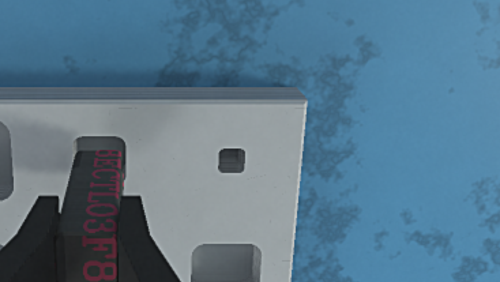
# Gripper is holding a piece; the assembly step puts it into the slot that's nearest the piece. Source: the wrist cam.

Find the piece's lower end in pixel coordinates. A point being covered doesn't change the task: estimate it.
(99, 171)
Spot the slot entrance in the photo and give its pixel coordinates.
(99, 161)
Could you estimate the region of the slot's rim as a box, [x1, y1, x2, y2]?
[72, 136, 126, 184]
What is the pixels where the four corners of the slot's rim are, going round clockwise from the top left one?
(72, 136), (125, 136), (126, 184), (73, 184)
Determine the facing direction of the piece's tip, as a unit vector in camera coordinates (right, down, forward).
[-0.01, -0.28, 0.96]
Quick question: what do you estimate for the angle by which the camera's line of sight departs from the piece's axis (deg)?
27°
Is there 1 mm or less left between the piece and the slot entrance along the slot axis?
No
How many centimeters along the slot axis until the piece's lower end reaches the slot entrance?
0.75 cm
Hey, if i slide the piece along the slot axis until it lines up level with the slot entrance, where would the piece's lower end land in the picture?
(101, 160)
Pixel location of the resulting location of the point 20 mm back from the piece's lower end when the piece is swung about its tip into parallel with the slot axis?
(94, 204)
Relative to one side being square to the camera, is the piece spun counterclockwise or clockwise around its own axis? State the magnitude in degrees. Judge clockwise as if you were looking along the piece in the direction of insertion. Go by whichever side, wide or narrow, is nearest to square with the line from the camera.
Counterclockwise, 8°
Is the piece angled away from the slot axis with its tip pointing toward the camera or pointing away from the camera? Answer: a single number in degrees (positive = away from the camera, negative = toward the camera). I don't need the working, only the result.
0
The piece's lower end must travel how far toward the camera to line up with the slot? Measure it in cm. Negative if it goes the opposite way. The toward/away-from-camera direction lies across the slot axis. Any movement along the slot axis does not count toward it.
-0.01
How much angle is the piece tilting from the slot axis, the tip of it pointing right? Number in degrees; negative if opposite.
0
